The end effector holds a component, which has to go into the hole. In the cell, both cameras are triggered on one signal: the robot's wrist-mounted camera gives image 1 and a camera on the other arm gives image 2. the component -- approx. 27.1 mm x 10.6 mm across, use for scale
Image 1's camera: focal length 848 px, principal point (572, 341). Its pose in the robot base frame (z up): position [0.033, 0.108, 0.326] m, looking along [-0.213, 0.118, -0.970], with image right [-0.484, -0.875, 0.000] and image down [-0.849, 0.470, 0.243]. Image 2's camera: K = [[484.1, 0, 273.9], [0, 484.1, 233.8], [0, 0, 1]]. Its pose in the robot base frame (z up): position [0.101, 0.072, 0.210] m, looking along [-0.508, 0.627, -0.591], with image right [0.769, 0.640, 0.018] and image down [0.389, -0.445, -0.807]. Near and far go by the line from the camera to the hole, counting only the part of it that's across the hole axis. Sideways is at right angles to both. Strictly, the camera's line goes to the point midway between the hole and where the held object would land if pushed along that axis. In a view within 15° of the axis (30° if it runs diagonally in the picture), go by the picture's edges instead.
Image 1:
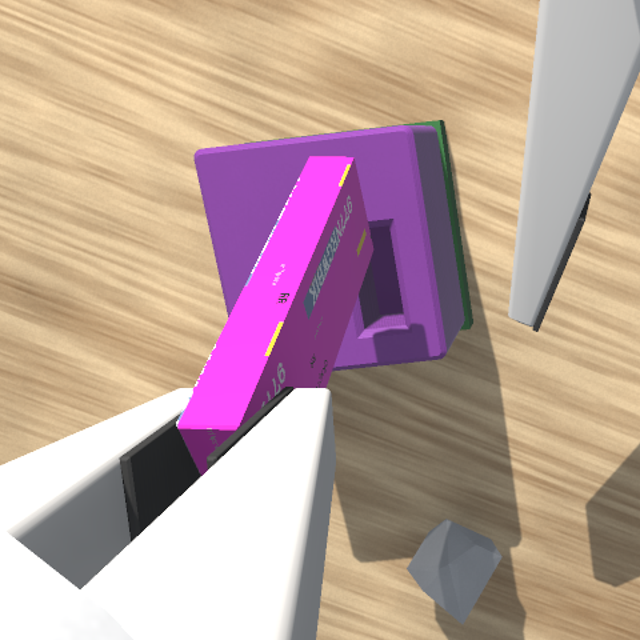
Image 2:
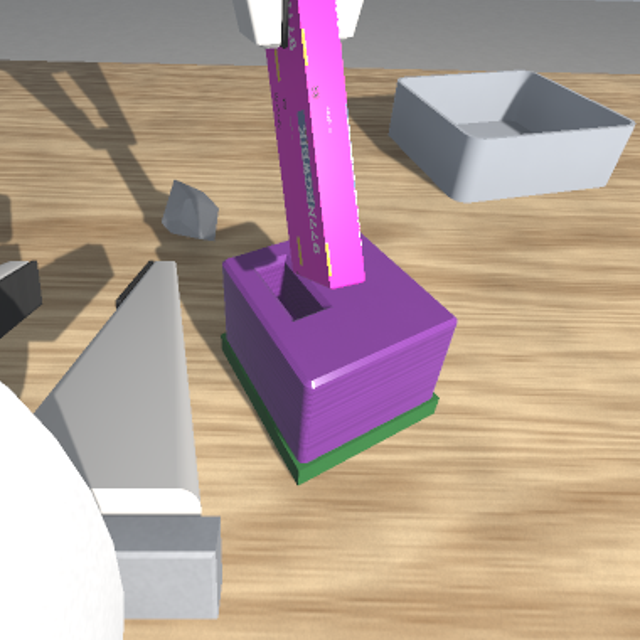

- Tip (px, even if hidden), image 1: (343, 203)
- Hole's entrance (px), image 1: (375, 279)
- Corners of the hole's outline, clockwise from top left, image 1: (345, 231), (387, 226), (404, 326), (362, 331)
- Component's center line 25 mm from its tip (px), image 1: (317, 267)
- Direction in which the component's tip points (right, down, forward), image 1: [0.04, -0.69, 0.73]
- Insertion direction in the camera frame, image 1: [0.00, -0.24, 0.97]
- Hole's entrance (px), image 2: (289, 285)
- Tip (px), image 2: (326, 277)
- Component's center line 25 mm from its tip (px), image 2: (316, 194)
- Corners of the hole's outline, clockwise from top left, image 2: (257, 267), (285, 258), (324, 304), (294, 316)
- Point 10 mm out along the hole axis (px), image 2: (290, 263)
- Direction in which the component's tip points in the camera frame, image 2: [0.13, 0.98, 0.14]
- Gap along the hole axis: 21.9 mm
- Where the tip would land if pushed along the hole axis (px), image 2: (321, 328)
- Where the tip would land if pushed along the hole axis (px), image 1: (364, 197)

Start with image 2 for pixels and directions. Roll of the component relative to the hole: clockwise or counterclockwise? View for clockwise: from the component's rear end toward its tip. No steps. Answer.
Clockwise

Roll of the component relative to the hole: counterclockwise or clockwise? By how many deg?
6.5° clockwise

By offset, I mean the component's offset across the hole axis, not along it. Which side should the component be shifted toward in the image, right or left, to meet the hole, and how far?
Left, 11.8 mm

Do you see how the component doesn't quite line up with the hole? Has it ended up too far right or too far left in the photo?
It's ended up too far right.

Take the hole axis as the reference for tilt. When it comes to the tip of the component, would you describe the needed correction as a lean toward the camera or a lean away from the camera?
Away

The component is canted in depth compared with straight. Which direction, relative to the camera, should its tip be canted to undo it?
Away from the camera

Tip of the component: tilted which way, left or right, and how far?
10.9° to the right

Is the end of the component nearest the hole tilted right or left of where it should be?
right

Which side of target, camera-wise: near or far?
Near.
